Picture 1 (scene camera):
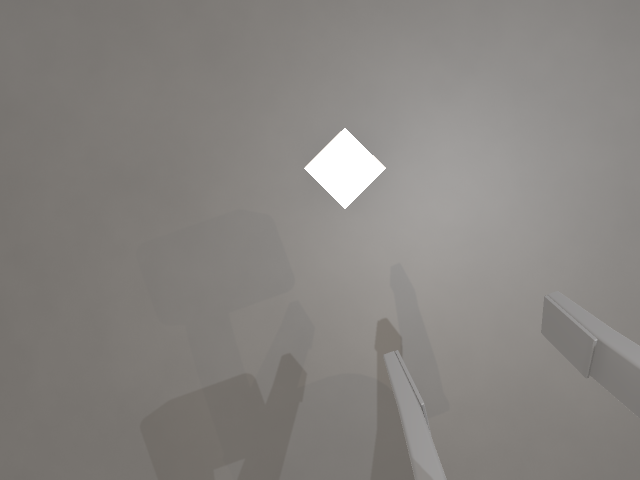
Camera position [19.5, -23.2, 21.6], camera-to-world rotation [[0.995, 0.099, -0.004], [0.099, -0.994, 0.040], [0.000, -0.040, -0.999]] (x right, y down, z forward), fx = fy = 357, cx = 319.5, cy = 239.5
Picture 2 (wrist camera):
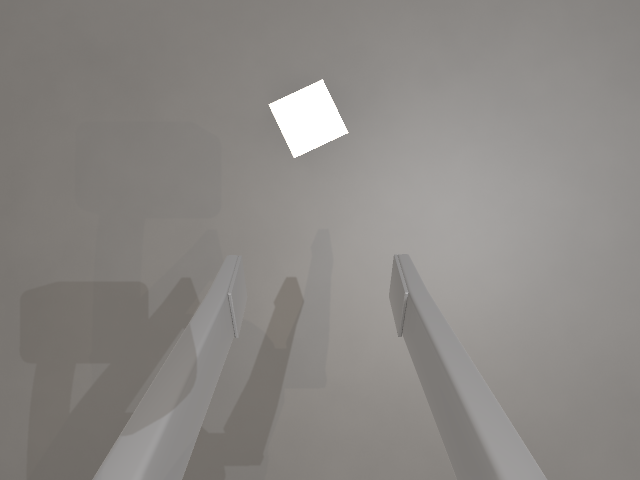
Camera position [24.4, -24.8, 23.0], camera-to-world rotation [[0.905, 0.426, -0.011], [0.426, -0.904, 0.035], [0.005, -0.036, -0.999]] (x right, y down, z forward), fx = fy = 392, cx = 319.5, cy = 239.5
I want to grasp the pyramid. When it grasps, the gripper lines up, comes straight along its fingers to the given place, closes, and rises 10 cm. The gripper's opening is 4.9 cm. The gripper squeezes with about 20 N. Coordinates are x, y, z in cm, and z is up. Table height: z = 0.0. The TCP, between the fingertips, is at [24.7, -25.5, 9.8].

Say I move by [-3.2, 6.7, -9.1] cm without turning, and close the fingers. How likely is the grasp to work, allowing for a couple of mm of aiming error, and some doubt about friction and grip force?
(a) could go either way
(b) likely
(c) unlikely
a

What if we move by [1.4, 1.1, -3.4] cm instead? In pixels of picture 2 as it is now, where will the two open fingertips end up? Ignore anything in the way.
[301, 264] and [417, 263]

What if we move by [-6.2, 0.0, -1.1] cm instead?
[96, 202] and [230, 201]

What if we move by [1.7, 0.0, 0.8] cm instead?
[287, 301] and [444, 300]

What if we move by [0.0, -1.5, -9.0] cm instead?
[263, 291] and [350, 291]

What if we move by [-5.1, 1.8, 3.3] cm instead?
[70, 135] and [263, 134]

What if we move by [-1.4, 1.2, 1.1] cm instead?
[214, 222] and [372, 222]

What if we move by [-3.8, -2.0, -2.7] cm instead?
[149, 277] and [271, 277]
